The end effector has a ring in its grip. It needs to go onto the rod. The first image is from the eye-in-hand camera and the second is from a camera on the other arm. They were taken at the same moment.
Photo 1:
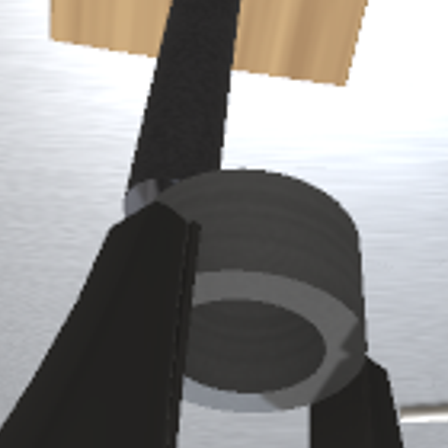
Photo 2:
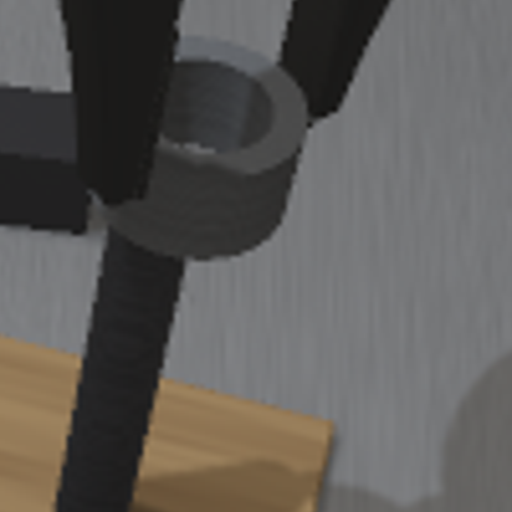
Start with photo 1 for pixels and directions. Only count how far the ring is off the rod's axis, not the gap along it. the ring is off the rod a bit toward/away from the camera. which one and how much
toward, 3.6 mm

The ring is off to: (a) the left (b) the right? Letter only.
b

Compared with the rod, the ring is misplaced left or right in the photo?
Right

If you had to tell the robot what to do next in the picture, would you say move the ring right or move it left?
I'd say move it left.
